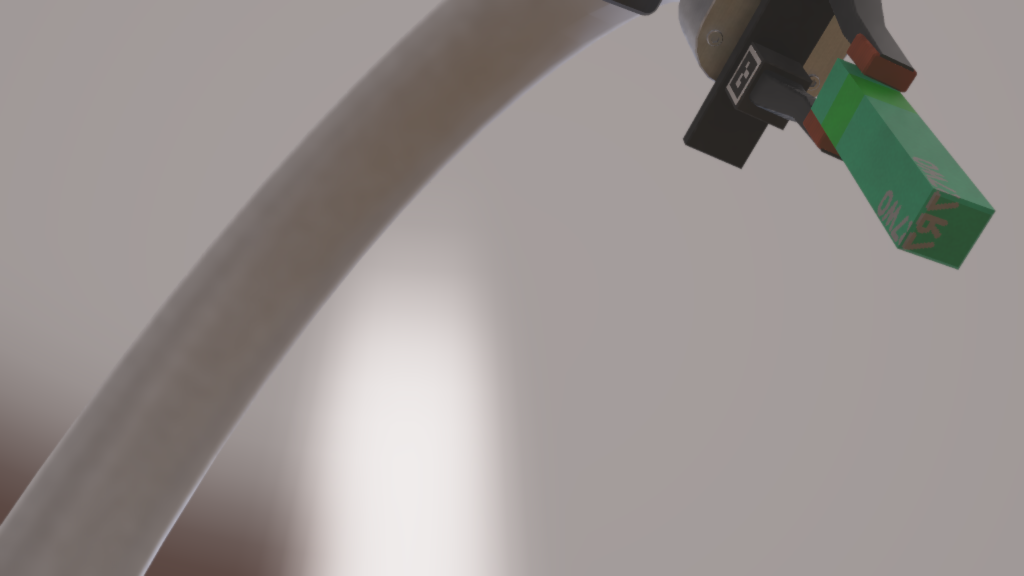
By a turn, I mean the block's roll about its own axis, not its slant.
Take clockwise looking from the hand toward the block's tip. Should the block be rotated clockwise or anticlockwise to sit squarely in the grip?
Anticlockwise
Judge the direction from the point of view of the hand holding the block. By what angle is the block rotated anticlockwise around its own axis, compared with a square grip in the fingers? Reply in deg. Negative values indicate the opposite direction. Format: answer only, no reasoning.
-4
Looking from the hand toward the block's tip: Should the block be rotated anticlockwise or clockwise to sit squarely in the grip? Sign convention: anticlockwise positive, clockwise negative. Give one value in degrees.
4
